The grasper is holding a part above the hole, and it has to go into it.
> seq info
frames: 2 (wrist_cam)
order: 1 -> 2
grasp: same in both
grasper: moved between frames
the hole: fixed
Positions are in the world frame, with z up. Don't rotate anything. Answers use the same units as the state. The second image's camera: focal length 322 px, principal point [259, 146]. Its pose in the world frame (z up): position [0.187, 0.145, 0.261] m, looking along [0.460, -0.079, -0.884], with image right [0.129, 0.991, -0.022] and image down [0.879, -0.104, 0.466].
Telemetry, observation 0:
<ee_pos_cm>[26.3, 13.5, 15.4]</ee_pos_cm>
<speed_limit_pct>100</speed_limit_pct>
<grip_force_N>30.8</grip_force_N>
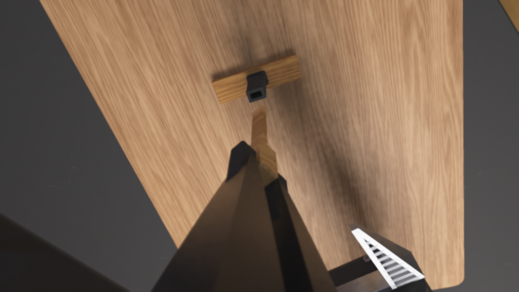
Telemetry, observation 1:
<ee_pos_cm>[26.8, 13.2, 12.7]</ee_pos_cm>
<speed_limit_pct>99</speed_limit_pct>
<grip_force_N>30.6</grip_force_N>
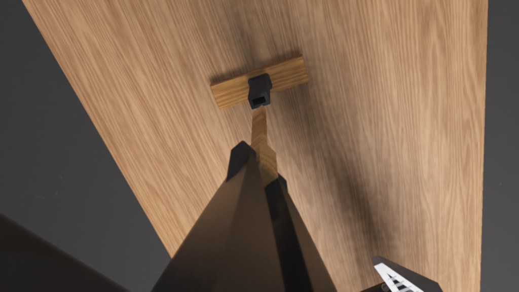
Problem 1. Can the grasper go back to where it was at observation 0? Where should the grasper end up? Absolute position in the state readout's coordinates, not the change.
[26.3, 13.5, 15.4]
